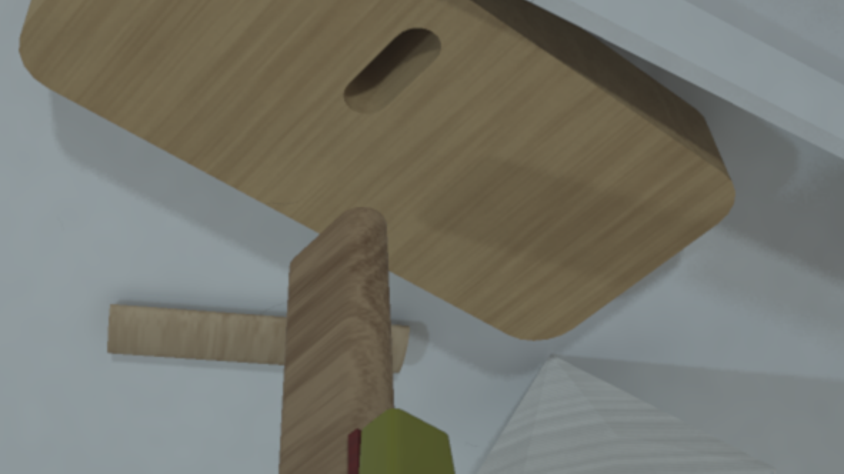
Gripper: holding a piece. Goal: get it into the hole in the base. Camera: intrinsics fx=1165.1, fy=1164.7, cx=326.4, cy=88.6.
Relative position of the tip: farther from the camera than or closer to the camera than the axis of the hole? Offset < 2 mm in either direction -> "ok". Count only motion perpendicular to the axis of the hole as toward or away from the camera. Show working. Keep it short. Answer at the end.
Tip at (337, 247), hole at (391, 71)
Gap along the axis ≈ 17.6 mm
Pushed straight in, it lands at (333, 153)
Its miss has a component of 76.7 px farther from the camera
Scale that way ≈ 5.73 px/mm
Offset = 76.7 / 5.73 = 13.4 mm
Answer: farther
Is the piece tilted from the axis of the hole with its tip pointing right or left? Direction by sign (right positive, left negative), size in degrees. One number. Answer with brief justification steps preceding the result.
Tip at (337, 247)
30 mm back along its center line: (335, 450)
If it were straight, that would be at (346, 455)
The difference has a component of 9.8 px left
At about 9.51 px/mm, that's 9.8 / 9.51 = 1.0 mm
Its back end leans asin(1.0 / 30) = 2° that way, so its tip points right
Answer: 2
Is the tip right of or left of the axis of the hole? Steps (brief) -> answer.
Tip at (337, 247), hole at (391, 71)
Gap along the axis ≈ 17.6 mm
Pushed straight in, it lands at (333, 153)
Its miss has a component of 64.3 px left
Scale that way ≈ 7.49 px/mm
Offset = 64.3 / 7.49 = 8.6 mm
Answer: left
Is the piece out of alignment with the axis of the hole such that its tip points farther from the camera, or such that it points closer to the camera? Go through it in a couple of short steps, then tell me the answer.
Tip at (337, 247)
30 mm back along its center line: (335, 450)
If it were straight, that would be at (346, 455)
The difference has a component of 5.5 px closer to the camera
At about 5.57 px/mm, that's 5.5 / 5.57 = 1.0 mm
Its back end leans asin(1.0 / 30) = 2° that way, so its tip points farther from the camera
Answer: farther
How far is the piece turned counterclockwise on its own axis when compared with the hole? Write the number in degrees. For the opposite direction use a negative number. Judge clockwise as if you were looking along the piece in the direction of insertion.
0
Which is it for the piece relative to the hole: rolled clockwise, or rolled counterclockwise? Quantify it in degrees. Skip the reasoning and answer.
0°
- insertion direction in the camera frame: [-0.02, -0.63, 0.78]
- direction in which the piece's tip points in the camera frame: [0.01, -0.60, 0.80]
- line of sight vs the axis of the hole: 38°
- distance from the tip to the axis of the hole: 15.9 mm
